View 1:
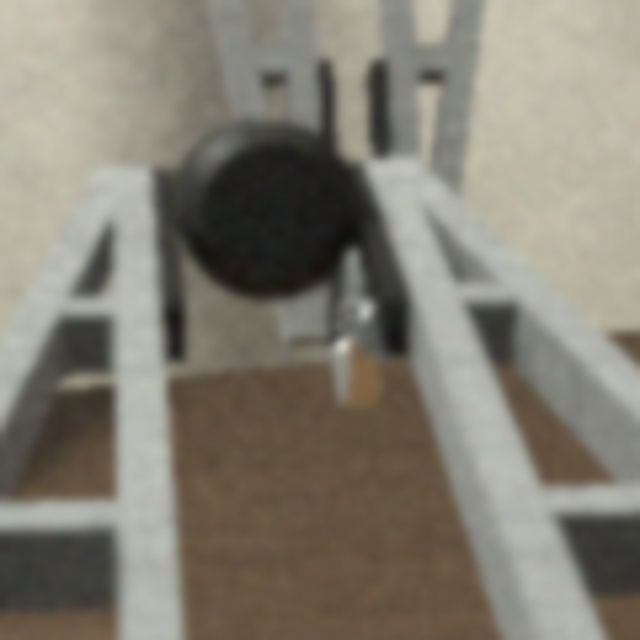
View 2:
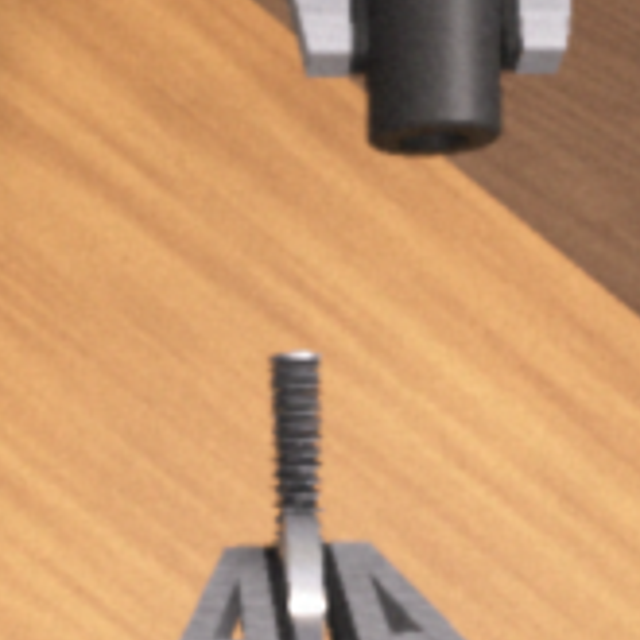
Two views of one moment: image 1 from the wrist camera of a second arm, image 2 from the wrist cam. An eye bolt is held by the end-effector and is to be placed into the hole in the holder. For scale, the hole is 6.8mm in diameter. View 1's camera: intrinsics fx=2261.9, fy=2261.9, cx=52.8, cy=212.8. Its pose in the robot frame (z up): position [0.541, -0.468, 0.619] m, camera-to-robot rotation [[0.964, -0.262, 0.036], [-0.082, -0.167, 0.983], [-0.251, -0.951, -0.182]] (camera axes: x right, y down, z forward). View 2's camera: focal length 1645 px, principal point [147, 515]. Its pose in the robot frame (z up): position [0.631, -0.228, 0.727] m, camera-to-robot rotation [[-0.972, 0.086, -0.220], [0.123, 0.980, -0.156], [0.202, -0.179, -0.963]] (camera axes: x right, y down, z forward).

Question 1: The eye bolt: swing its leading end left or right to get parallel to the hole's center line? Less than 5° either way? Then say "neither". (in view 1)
neither
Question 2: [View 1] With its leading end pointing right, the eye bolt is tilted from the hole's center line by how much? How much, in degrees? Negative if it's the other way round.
0
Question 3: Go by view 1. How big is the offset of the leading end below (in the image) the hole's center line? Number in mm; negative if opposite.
+13
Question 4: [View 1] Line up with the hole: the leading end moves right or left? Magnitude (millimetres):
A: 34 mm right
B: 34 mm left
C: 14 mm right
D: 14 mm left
D
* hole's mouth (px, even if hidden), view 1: [251, 200]
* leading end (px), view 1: [388, 333]
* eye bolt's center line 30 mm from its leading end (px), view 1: [354, 306]
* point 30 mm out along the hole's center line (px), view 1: [234, 190]
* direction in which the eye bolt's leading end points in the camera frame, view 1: [-0.03, 0.04, -1.00]
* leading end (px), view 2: [295, 354]
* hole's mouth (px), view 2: [434, 141]
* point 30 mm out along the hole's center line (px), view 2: [440, 443]
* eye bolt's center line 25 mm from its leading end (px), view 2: [299, 588]
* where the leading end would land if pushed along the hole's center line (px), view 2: [291, 174]
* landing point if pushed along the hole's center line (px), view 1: [416, 354]
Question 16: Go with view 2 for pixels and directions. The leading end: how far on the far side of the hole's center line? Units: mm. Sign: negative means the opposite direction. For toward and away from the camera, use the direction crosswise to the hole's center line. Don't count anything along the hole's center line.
+11
